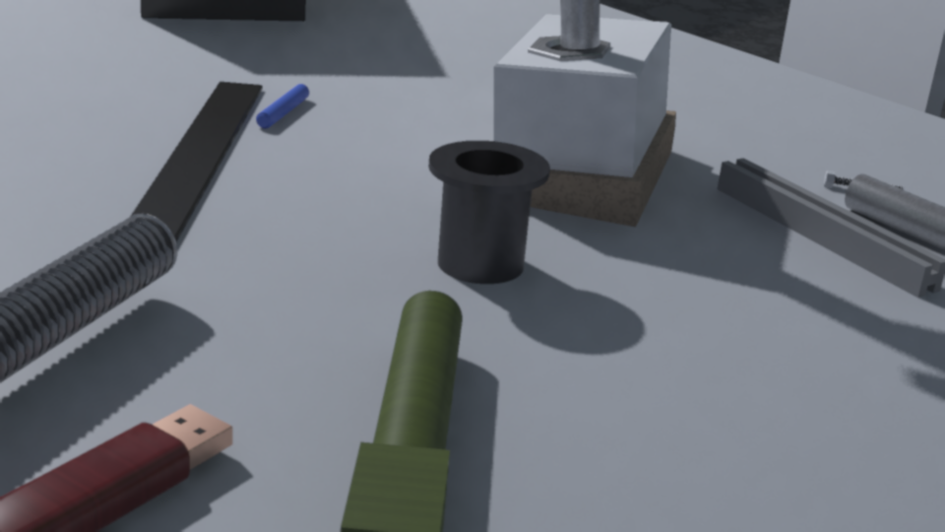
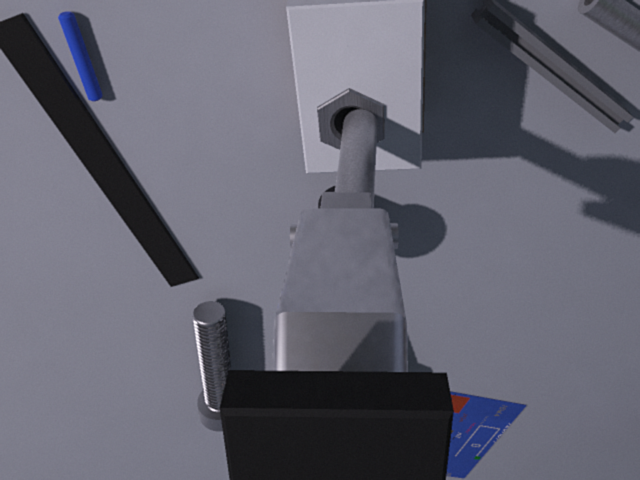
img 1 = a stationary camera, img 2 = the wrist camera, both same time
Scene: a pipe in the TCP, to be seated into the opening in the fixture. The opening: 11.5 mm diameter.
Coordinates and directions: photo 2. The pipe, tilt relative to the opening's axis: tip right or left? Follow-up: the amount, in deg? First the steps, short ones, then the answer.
Tip at (360, 124)
30 mm back along its center line: (356, 176)
If it were straight, that would be at (360, 177)
The difference has a component of 4.0 px left
At about 3.41 px/mm, that's 4.0 / 3.41 = 1.2 mm
Its back end leans asin(1.2 / 30) = 2° that way, so its tip points right
Answer: Right, 2 degrees

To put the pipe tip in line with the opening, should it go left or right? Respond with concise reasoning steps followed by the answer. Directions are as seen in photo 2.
Tip at (360, 124), opening at (351, 124)
Gap along the axis ≈ 0.4 mm
Pushed straight in, it lands at (360, 124)
Its miss has a component of 9.4 px right
Scale that way ≈ 3.03 px/mm
Offset = 9.4 / 3.03 = 3.1 mm
Answer: Left
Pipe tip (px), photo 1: (580, 44)
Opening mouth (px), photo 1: (569, 44)
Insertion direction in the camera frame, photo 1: [0.00, 0.91, 0.42]
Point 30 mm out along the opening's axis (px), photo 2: (349, 176)
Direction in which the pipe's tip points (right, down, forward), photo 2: [0.08, -0.63, 0.77]
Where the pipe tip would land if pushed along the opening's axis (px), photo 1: (580, 45)
